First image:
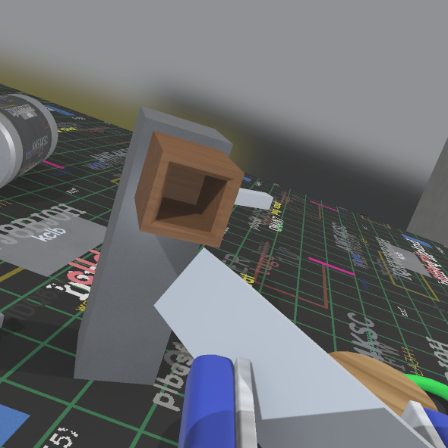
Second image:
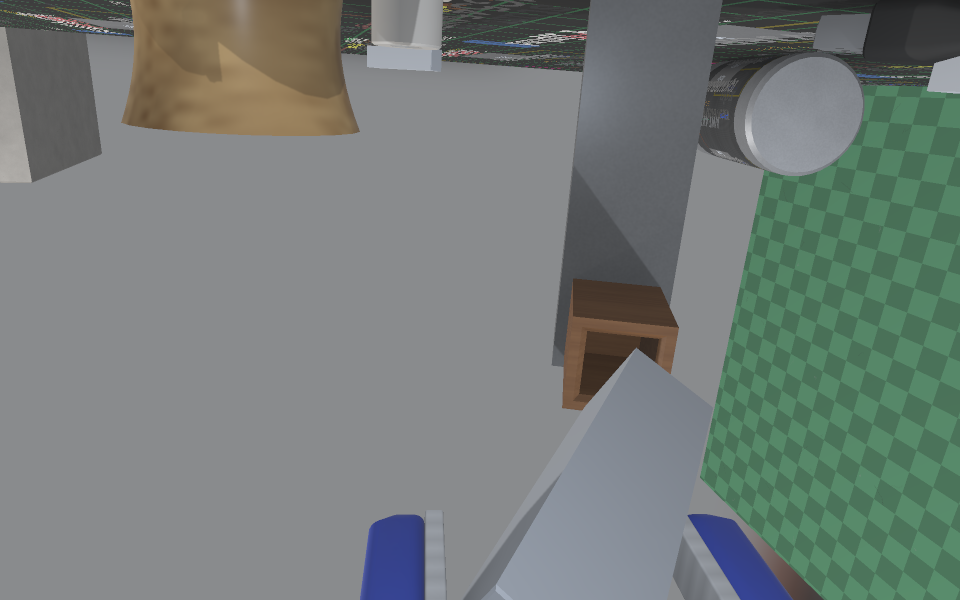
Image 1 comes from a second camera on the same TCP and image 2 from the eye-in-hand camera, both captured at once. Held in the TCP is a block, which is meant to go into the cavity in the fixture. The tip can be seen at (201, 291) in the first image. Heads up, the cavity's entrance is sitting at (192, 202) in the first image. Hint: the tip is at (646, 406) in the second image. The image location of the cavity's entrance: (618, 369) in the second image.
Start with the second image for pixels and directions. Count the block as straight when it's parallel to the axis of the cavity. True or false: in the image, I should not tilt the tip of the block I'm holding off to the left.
False

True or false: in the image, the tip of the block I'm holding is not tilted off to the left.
True

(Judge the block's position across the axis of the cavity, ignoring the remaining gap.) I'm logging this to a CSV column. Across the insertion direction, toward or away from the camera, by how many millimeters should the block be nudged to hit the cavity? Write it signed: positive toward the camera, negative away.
-8.0

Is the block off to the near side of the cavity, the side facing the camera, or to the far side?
near

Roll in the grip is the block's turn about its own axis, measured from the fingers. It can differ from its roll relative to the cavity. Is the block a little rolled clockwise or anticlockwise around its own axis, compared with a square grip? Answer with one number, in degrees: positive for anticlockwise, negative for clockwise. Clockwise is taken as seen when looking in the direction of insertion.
-28

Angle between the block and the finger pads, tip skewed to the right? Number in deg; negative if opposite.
30

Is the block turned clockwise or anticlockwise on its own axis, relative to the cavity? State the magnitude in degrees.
Clockwise, 28 degrees

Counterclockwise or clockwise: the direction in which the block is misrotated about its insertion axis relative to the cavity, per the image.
clockwise
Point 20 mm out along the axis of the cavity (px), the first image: (207, 230)
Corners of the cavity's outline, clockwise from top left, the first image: (172, 167), (228, 182), (211, 234), (156, 222)
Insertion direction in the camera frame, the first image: [-0.30, -0.35, 0.89]
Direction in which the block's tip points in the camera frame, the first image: [-0.56, -0.37, 0.74]
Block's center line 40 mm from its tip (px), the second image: (568, 578)
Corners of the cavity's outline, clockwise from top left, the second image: (587, 333), (659, 341), (648, 405), (579, 396)
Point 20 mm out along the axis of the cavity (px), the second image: (626, 415)
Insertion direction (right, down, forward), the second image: [0.14, -0.31, 0.94]
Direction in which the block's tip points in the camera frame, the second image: [0.43, -0.30, 0.85]
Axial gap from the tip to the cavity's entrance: 32.7 mm
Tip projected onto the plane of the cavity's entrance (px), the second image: (628, 331)
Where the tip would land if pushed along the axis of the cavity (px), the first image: (179, 231)
